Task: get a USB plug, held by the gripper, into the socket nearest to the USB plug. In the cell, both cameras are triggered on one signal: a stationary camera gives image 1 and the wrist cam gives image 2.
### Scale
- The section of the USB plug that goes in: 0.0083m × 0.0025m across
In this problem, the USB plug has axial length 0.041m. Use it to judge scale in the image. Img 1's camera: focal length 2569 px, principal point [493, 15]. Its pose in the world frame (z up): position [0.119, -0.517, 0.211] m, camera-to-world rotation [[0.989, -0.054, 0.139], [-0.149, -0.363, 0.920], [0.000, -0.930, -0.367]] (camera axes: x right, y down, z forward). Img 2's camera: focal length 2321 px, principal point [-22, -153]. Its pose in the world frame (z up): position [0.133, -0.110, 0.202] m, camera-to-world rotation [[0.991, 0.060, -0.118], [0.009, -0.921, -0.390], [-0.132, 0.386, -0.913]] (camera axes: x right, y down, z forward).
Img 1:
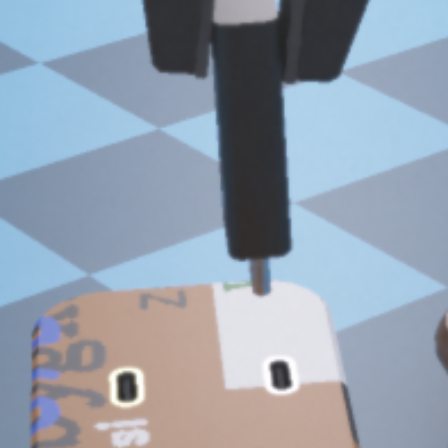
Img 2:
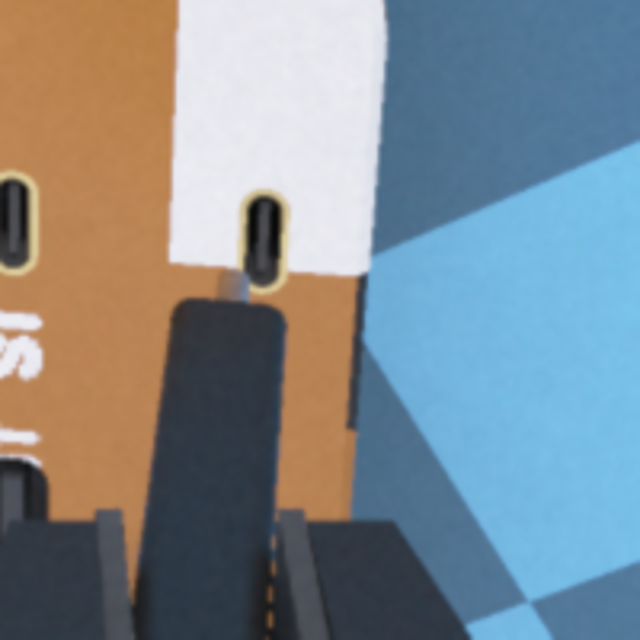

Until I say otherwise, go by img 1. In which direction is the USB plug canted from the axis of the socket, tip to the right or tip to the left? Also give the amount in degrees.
1° right
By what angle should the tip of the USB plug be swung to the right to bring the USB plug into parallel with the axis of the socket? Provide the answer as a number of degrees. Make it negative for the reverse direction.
-1
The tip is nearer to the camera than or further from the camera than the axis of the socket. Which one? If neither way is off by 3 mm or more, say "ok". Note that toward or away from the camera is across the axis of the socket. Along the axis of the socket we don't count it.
ok
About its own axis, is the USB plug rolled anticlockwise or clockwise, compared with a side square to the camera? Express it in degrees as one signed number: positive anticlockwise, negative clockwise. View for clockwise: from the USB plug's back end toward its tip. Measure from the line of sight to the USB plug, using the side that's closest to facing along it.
+3
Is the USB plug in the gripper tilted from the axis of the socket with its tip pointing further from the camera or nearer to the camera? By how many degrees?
3° further
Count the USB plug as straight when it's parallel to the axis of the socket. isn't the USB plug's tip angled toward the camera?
no
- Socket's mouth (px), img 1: [280, 375]
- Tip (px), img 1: [260, 281]
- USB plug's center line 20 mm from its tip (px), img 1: [251, 148]
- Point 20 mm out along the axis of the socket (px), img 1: [276, 241]
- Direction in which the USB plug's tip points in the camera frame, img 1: [0.02, 0.91, 0.42]
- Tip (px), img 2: [232, 311]
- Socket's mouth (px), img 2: [263, 241]
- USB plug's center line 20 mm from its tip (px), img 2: [214, 491]
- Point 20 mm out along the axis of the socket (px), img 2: [257, 388]
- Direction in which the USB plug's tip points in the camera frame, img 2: [0.16, -0.44, 0.89]
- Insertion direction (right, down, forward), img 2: [0.13, -0.39, 0.91]
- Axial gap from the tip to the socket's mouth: 13.3 mm
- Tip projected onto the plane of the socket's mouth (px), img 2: [237, 218]
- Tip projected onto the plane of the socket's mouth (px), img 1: [263, 369]
